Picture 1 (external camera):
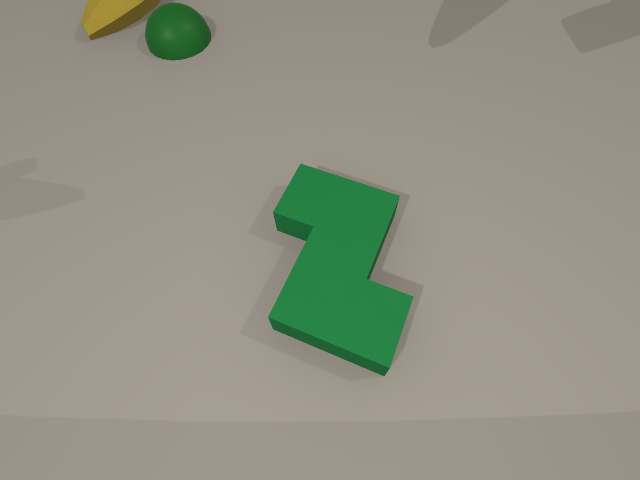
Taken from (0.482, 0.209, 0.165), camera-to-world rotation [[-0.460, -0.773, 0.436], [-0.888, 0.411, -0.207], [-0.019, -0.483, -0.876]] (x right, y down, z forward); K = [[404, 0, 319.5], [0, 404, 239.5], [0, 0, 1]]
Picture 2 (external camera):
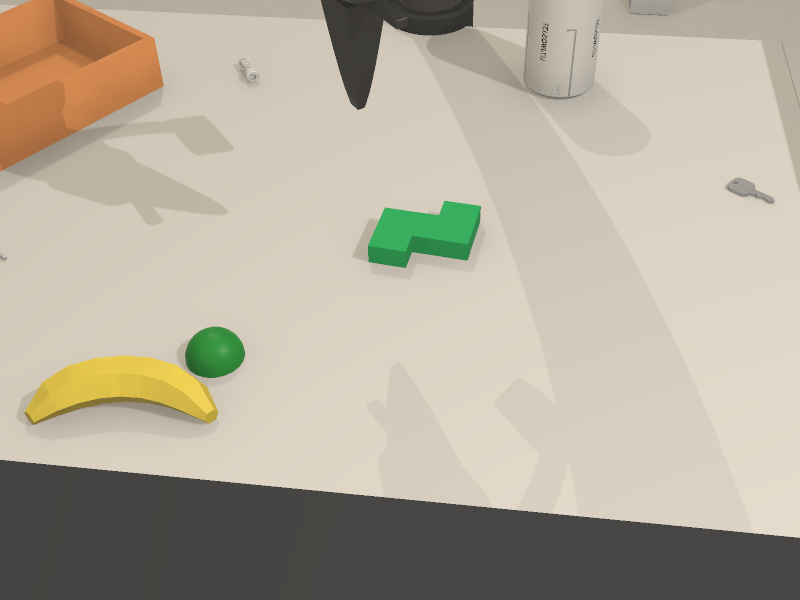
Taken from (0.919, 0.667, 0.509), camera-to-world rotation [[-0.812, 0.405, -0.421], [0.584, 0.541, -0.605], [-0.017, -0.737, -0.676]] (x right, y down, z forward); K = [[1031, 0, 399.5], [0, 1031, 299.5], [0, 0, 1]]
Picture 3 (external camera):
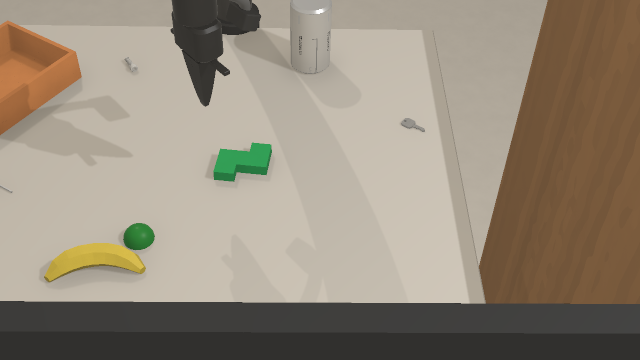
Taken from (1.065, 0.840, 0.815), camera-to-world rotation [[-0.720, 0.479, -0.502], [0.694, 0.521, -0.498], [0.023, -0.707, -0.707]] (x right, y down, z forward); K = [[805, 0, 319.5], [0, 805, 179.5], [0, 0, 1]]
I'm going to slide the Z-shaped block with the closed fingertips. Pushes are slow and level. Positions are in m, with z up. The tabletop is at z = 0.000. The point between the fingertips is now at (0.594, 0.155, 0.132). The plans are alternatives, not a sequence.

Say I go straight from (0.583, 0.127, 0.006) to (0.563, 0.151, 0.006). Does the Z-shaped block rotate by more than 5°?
No.

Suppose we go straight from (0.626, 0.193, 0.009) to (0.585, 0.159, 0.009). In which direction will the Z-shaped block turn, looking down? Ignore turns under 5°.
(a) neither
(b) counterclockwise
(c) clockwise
c

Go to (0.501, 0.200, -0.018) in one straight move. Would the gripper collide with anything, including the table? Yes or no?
Yes

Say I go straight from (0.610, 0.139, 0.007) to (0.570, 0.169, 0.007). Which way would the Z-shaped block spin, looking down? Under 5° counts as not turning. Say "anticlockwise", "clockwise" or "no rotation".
anticlockwise

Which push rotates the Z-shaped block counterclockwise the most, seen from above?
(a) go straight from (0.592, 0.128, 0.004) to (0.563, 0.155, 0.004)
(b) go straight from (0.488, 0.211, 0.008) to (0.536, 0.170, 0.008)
(b)

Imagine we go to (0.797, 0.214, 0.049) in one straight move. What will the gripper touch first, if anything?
Nothing
